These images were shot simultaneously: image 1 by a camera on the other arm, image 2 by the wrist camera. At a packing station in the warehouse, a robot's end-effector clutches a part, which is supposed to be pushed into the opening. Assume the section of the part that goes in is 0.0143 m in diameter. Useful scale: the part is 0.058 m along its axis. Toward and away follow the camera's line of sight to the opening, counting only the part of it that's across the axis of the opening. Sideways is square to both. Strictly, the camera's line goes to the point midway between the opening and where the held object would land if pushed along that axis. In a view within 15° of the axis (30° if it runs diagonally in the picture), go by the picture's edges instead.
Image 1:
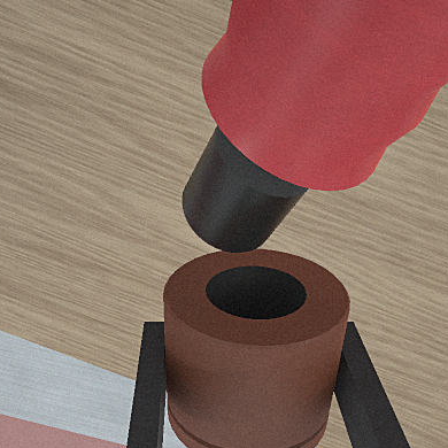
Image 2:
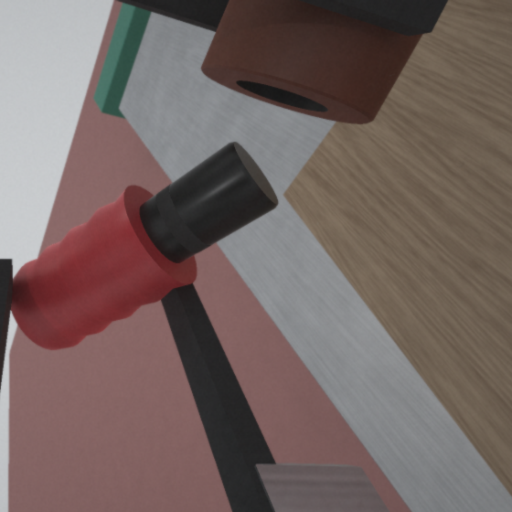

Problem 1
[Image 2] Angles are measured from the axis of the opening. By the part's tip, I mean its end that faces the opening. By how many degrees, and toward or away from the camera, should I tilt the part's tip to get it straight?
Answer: 9 degrees, away from the camera.

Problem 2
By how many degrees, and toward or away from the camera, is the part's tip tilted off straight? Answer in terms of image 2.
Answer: 9 degrees, toward the camera.

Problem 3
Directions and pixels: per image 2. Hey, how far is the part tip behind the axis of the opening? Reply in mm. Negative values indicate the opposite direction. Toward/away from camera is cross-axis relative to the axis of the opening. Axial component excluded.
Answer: -5

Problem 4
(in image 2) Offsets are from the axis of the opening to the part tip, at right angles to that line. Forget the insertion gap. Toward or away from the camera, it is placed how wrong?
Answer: Too much toward the camera

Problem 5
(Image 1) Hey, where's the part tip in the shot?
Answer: (225, 213)

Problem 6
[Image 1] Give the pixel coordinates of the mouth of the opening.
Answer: (255, 290)

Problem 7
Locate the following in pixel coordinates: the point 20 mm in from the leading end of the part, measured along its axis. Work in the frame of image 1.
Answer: (292, 113)

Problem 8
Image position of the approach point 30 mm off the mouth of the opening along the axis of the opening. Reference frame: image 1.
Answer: (270, 96)

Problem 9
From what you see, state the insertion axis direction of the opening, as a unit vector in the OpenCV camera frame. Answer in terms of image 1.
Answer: [0.00, 0.81, 0.59]

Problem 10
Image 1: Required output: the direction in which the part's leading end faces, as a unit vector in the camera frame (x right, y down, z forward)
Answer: [-0.35, 0.42, 0.84]

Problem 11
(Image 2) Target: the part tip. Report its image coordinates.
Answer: (256, 172)

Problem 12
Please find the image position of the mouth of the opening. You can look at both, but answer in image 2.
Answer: (280, 96)

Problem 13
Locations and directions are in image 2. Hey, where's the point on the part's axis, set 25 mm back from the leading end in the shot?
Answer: (145, 243)

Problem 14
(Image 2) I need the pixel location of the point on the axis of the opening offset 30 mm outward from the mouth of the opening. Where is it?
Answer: (206, 246)

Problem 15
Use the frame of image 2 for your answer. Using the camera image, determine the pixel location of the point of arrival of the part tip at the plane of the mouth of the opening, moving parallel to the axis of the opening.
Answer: (294, 96)

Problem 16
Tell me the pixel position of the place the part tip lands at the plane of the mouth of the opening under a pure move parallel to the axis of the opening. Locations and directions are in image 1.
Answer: (222, 291)
